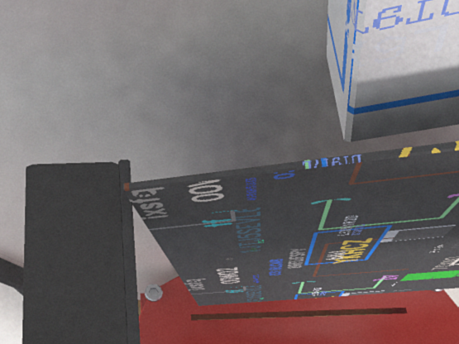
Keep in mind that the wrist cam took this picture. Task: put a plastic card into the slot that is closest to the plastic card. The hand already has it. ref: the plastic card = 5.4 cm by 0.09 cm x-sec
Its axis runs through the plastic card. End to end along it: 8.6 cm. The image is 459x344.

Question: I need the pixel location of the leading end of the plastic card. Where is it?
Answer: (321,295)
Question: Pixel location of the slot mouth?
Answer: (296,314)
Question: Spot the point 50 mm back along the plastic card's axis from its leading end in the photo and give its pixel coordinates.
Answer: (350,242)
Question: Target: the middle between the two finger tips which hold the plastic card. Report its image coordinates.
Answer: (364,172)
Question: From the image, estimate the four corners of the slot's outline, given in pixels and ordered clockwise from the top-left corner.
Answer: (193,314), (403,307), (404,313), (194,320)
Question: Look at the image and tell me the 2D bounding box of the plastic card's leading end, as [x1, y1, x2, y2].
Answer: [204, 284, 452, 305]
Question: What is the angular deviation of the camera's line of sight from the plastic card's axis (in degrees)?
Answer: 10°
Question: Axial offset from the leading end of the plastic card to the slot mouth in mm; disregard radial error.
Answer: 25.9 mm
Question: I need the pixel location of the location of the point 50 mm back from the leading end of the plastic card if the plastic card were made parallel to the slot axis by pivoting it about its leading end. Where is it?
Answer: (412,211)
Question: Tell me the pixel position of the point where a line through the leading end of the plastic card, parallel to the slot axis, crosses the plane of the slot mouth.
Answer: (295,320)
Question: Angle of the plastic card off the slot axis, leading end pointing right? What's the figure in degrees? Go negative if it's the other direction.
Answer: 10
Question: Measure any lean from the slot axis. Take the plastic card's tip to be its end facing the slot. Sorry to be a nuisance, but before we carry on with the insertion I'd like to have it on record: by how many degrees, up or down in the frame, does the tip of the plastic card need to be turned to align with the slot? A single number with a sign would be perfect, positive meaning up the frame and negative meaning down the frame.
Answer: -5°
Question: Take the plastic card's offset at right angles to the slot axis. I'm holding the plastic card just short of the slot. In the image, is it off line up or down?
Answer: down
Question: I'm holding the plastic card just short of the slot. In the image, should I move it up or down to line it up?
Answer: up
